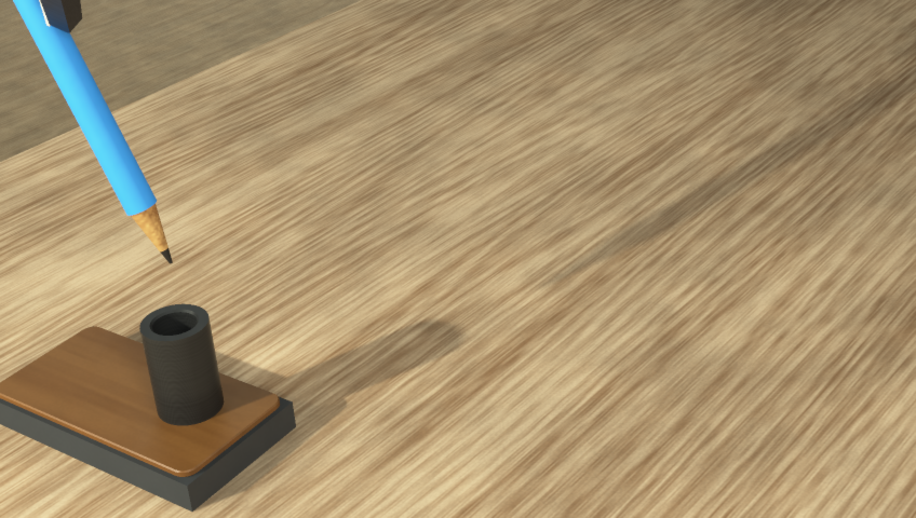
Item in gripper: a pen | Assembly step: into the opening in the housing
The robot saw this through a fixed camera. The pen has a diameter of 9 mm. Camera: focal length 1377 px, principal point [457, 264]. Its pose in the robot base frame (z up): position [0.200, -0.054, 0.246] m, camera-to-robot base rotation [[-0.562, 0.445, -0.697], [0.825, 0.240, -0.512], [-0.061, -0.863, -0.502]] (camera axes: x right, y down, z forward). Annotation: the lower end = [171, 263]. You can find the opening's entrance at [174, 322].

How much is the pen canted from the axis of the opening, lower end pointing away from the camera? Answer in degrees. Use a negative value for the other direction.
-12

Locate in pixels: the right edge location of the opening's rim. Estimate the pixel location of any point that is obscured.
[196, 317]

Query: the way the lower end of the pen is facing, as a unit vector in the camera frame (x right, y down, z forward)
[0.37, 0.85, 0.36]

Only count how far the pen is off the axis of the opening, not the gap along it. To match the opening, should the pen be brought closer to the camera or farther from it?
Closer

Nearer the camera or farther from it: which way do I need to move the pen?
Nearer the camera.

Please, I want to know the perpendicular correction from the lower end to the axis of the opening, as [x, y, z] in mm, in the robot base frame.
[3.5, 0.7, 0.0]

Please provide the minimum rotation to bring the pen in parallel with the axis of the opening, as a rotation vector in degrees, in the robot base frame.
[-19, -5, 0]

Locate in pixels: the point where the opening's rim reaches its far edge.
[172, 311]

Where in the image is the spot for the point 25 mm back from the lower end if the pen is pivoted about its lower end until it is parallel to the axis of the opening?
[155, 183]

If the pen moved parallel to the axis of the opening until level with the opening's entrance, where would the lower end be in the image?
[181, 315]

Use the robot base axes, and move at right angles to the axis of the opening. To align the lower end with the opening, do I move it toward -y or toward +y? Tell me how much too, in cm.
0.1 cm +y
